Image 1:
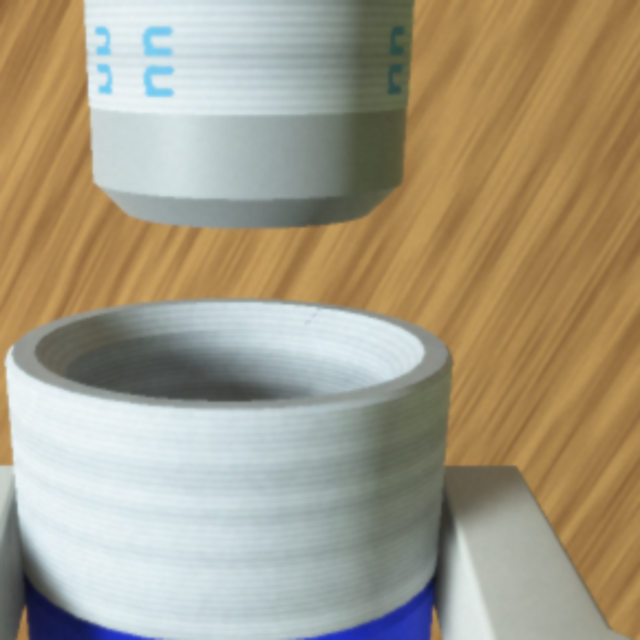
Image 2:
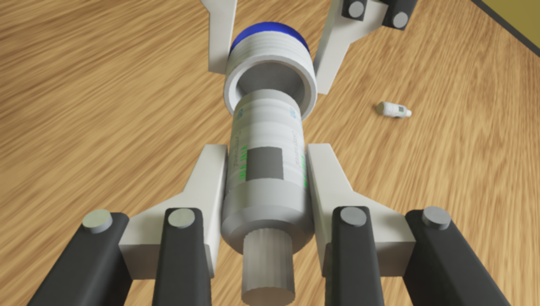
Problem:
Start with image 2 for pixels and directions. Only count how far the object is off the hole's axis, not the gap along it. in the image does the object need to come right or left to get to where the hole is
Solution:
right

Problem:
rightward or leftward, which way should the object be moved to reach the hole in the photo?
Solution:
rightward

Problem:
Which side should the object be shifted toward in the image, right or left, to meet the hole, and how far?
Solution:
Right, 1 mm
